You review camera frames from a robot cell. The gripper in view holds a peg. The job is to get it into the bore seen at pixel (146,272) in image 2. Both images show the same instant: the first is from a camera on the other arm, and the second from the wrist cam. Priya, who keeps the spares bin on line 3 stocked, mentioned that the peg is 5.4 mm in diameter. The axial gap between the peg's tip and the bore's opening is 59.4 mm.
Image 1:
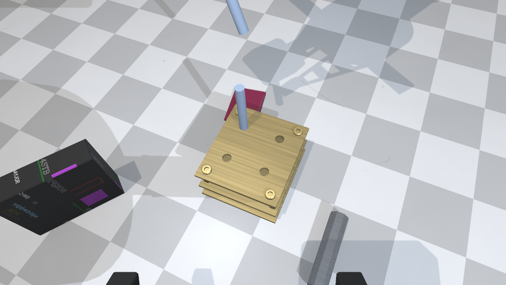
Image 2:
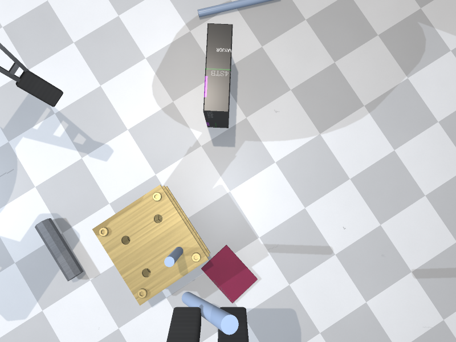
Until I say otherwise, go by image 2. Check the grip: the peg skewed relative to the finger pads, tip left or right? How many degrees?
left, 17°

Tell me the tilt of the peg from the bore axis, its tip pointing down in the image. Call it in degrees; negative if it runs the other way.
8

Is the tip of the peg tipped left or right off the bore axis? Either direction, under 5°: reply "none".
left

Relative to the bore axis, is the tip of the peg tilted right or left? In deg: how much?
left, 17°

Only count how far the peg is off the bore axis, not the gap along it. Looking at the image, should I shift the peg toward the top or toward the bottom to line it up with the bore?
Shift it toward the bottom of the image.

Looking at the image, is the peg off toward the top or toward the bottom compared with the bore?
It's off toward the top of the image.
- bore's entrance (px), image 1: (279, 139)
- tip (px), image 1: (243, 31)
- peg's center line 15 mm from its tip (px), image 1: (233, 3)
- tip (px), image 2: (187, 297)
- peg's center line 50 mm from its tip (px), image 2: (218, 317)
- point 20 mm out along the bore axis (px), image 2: (138, 280)
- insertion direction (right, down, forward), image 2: [0.00, 0.08, 1.00]
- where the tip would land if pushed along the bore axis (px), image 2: (198, 270)
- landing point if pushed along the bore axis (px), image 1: (249, 105)
